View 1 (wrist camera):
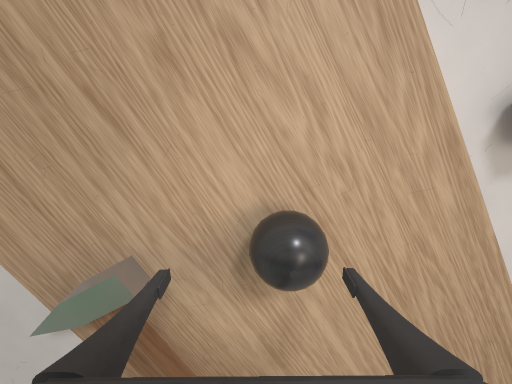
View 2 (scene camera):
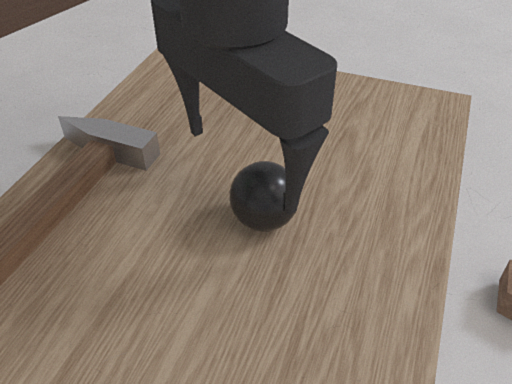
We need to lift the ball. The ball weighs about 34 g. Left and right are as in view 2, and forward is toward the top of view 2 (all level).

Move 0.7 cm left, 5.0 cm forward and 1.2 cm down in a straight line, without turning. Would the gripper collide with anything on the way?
Yes.
